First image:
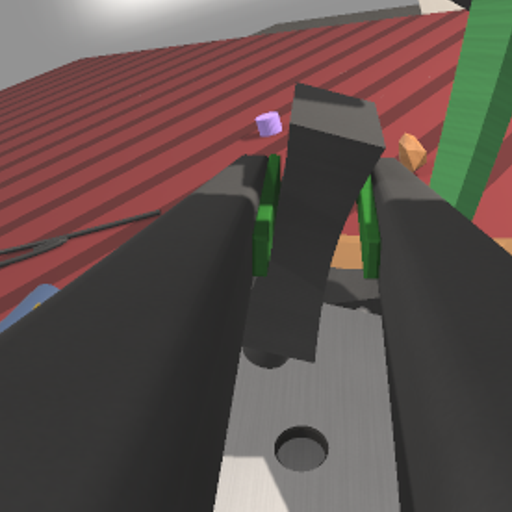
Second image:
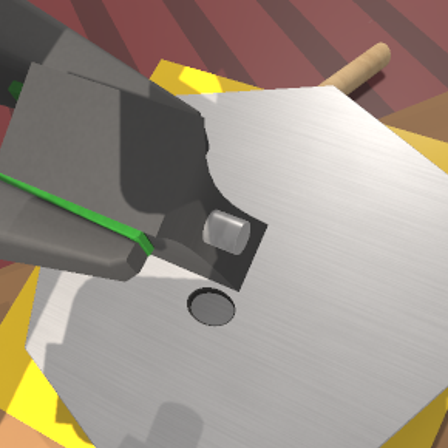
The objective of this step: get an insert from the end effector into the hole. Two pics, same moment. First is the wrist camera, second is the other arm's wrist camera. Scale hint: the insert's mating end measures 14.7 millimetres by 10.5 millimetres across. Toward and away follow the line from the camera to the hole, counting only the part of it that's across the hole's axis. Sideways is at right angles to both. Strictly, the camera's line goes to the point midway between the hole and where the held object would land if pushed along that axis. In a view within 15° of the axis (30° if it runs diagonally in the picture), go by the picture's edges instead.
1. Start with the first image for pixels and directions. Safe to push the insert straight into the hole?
Not yet. Tilt the insert's tail end 14° left, pivoting on its tip. Shift the insert 0.0079 m right and 0.0021 m to the near side. Then guide it straight in.
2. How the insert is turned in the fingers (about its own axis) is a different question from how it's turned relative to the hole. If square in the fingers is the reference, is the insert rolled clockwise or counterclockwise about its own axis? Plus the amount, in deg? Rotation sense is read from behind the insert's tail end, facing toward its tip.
0°
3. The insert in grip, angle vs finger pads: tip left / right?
Left
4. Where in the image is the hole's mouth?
(301, 447)
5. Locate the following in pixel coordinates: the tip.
(265, 349)
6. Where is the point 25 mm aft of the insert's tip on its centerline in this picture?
(297, 244)
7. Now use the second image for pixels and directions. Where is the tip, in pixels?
(210, 246)
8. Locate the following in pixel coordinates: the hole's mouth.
(210, 306)
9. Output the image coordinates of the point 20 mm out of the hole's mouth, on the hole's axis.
(195, 279)
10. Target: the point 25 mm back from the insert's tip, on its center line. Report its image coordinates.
(171, 213)
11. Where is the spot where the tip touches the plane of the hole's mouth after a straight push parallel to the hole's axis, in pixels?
(227, 286)
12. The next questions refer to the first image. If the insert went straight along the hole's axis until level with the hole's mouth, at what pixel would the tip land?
(265, 441)
